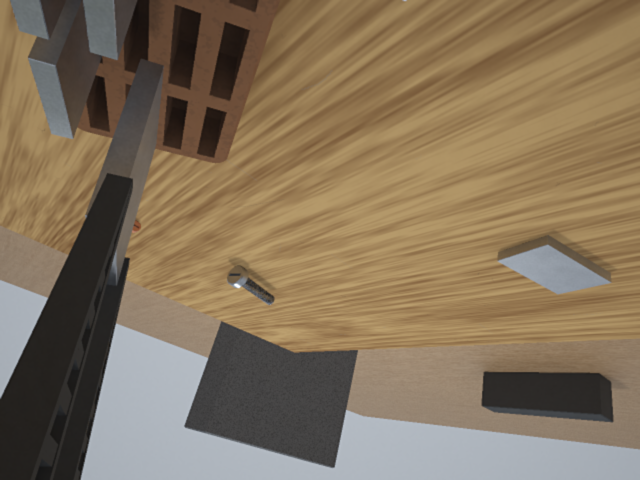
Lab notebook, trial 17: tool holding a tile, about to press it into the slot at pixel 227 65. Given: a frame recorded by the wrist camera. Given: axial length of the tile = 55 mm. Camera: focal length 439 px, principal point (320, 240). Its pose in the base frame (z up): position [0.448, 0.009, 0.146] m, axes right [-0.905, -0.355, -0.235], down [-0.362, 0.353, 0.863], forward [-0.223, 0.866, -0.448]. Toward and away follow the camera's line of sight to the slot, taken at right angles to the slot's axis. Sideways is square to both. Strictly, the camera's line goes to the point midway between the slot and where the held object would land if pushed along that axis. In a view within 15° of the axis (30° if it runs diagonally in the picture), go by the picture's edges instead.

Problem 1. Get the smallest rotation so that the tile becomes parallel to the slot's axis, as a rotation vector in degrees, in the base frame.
[-10, 0, -2]
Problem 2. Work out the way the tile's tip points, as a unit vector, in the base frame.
[0.18, 0.17, -0.97]
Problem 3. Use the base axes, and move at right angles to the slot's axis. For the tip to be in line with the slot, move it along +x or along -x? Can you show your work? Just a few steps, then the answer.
Move right ≈ 20.6 mm, along [-0.98, 0.05, -0.19]
Move farther from the camera ≈ -3.7 mm, along [0.05, 1.00, 0.01]
x: 20.6 × -0.98 + -3.7 × 0.05 = -20.4 mm
Answer: -x
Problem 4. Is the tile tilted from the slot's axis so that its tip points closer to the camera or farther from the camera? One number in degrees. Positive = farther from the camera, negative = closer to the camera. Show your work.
If it were straight, the tile would be seen about 54° from end-on
It's seen about 44° from end-on
Its rear end leans 54 - 44 = 10° closer to the camera, so its tip points farther from the camera
Answer: 10
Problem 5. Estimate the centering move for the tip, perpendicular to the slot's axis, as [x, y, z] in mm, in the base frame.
[-20.4, -2.7, -3.9]
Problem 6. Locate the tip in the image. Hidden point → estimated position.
(149, 105)
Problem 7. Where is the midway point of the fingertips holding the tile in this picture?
(120, 225)
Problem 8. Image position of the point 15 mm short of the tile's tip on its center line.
(138, 140)
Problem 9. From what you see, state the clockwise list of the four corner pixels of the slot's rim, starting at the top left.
(224, 22), (249, 30), (229, 101), (209, 95)
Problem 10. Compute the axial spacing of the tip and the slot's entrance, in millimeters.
22.6
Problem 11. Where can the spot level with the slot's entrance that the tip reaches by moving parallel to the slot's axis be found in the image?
(164, 51)
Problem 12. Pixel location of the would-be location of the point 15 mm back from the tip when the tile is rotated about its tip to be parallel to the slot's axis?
(138, 145)
